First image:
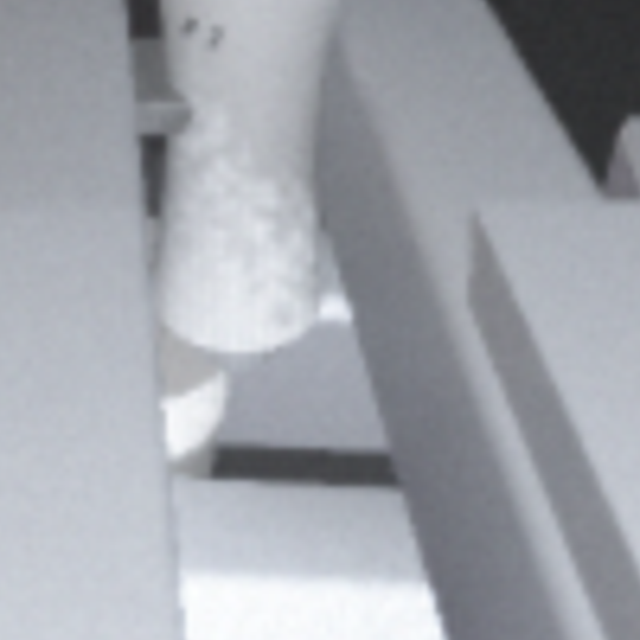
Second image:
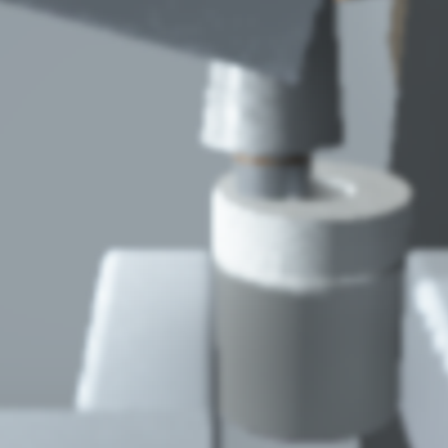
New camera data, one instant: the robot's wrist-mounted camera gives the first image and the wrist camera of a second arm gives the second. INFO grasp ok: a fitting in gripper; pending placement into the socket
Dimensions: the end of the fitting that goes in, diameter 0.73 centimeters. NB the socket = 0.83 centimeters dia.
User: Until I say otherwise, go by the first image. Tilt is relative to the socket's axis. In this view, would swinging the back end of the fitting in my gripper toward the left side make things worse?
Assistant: Yes
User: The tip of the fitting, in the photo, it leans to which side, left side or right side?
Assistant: right
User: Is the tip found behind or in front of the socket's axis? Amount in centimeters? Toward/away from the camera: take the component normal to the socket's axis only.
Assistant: 0.3 cm in front
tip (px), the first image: [233, 339]
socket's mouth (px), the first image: [118, 313]
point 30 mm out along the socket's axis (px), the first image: [168, 6]
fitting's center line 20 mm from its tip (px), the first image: [242, 135]
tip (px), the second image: [273, 193]
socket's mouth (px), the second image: [312, 188]
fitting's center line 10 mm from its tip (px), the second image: [275, 88]
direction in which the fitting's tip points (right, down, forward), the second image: [-0.01, 0.98, 0.22]
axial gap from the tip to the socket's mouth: 0.2 cm
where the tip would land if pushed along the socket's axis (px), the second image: [273, 216]
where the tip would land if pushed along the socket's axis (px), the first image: [228, 360]
